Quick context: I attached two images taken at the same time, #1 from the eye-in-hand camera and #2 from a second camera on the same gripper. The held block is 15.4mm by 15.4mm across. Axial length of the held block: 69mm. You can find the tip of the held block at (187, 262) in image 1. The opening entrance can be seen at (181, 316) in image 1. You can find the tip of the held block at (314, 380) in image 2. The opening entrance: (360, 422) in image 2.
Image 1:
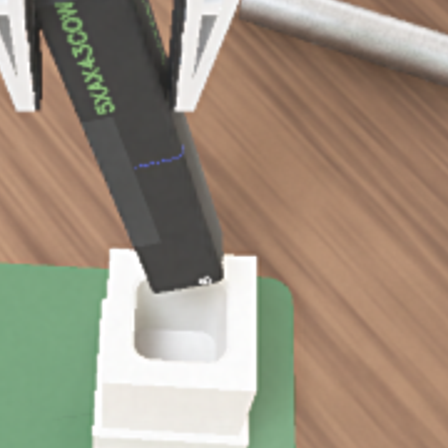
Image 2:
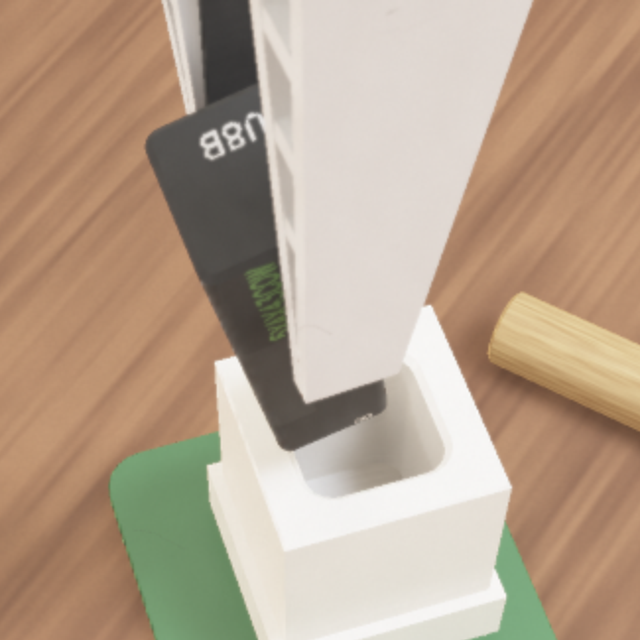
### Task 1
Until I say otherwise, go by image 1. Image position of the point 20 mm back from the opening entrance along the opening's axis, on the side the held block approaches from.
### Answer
(188, 270)
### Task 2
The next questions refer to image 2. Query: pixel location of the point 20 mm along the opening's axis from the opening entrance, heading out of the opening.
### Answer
(365, 329)
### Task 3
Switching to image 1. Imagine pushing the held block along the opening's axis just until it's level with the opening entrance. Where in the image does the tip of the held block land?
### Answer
(183, 290)
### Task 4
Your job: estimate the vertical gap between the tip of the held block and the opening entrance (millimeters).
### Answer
11.8
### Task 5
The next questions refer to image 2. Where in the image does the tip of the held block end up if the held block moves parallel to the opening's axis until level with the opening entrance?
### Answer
(314, 432)
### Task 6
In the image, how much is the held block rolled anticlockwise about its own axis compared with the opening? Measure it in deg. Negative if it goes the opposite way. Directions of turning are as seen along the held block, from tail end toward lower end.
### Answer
3.5
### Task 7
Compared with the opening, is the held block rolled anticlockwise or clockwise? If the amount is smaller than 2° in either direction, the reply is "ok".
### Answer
anticlockwise
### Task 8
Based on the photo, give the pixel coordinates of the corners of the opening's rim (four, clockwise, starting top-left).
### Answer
(268, 383), (404, 347), (454, 461), (313, 500)
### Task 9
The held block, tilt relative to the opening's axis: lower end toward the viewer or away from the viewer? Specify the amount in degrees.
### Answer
21.8° away
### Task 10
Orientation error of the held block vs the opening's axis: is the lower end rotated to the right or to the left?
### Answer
right
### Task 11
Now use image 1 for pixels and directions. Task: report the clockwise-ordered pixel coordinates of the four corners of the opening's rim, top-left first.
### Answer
(136, 273), (228, 278), (227, 362), (132, 356)
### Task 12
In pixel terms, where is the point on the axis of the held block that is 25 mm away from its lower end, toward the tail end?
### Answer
(155, 174)
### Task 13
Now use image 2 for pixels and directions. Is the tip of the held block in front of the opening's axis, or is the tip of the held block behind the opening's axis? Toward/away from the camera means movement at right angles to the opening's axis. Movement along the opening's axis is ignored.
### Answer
in front
